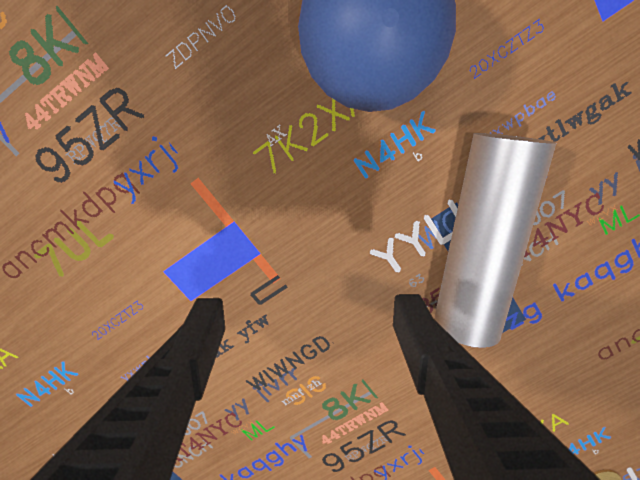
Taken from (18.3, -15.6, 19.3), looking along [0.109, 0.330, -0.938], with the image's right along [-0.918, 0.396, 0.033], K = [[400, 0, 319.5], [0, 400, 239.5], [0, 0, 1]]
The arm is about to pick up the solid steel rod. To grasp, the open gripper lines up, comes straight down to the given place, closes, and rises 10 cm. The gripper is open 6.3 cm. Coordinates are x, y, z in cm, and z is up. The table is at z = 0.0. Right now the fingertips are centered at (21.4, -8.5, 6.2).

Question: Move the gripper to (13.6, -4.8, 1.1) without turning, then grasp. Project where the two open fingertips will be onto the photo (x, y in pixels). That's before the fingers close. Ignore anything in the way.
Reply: (416, 263) and (541, 261)

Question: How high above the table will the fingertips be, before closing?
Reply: 1.1 cm

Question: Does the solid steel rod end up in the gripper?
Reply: Yes
